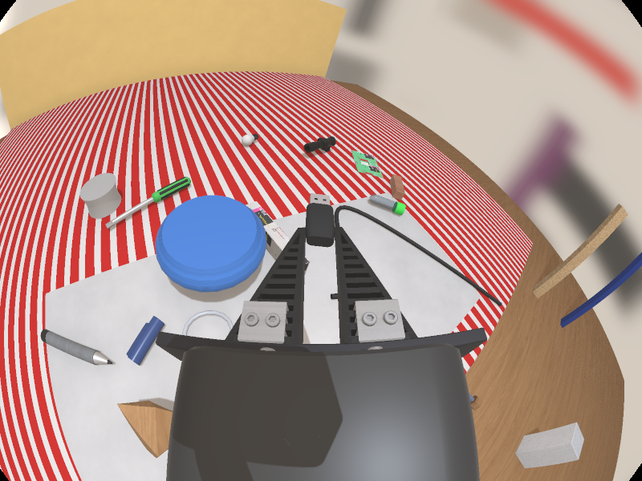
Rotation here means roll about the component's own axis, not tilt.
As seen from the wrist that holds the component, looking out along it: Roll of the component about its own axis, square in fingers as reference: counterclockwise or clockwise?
Clockwise

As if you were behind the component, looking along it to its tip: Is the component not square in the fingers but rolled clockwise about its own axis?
Yes

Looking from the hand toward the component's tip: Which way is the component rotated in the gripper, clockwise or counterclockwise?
Clockwise

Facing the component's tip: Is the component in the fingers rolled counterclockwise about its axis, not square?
Yes
